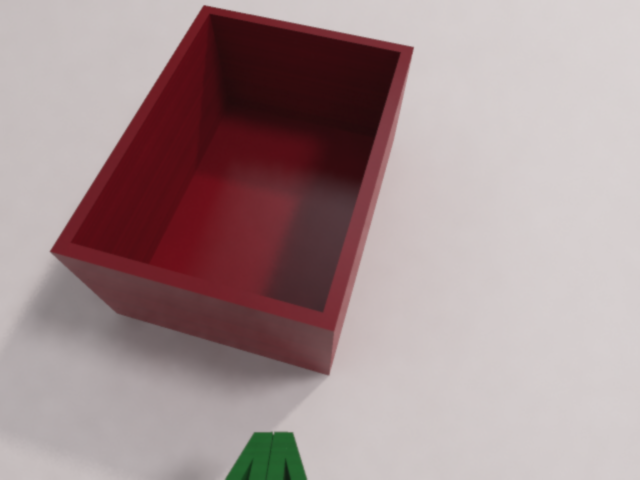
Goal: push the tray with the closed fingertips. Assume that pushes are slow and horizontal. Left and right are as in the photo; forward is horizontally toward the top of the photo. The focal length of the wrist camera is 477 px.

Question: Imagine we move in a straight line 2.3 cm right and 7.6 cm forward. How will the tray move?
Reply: It slides, and turns counterclockwise by about 30° (seen from above).
